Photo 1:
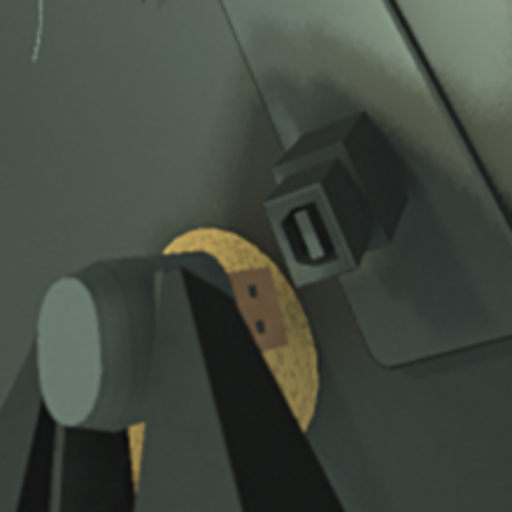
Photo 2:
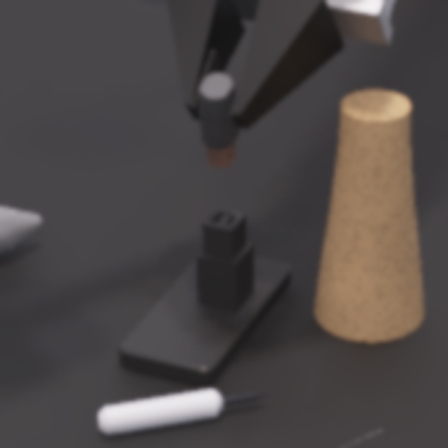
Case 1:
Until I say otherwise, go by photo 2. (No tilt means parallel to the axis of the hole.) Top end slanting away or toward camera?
toward
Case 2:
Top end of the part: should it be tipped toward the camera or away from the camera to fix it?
away
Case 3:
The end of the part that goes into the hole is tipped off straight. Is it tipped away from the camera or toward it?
away
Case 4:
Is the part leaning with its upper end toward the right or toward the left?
Its upper end is leaning toward the left.
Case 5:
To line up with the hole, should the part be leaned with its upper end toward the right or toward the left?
Its upper end should be leaned toward the right.
